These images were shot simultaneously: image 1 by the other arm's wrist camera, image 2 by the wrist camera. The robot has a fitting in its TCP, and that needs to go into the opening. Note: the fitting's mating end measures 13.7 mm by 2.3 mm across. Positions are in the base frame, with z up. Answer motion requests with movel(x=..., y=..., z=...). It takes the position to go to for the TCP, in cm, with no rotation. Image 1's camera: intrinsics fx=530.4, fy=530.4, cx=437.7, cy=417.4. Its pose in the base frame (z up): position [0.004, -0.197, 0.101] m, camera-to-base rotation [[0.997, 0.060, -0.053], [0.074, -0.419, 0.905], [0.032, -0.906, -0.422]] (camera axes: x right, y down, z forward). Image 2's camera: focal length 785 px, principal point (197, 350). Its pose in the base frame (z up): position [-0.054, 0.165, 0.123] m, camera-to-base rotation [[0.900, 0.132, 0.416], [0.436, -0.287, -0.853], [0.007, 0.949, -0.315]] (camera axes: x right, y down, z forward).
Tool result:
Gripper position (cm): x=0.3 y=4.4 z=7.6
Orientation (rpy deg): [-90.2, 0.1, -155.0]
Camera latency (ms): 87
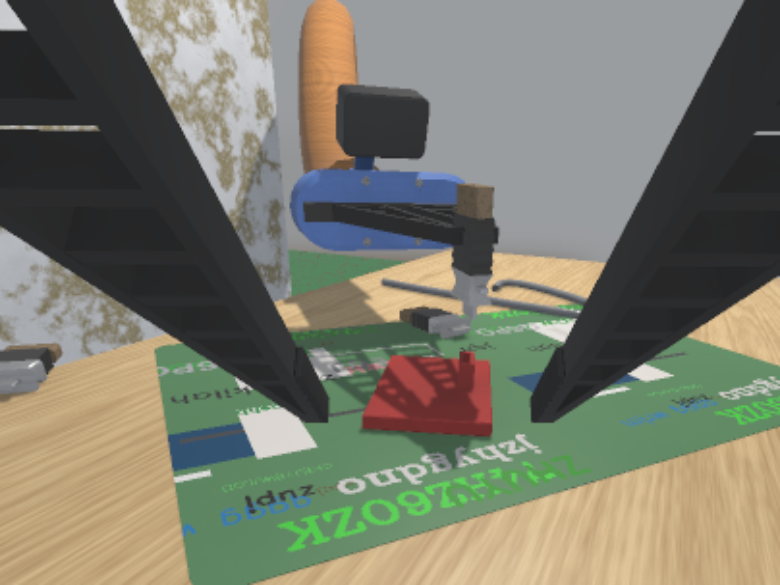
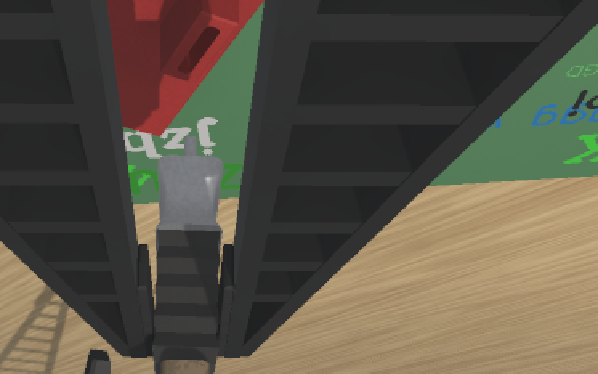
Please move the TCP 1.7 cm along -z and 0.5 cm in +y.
movel(x=0.3, y=4.9, z=5.9)

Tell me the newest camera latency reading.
87 ms

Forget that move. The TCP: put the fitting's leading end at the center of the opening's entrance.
movel(x=0.3, y=4.7, z=5.5)
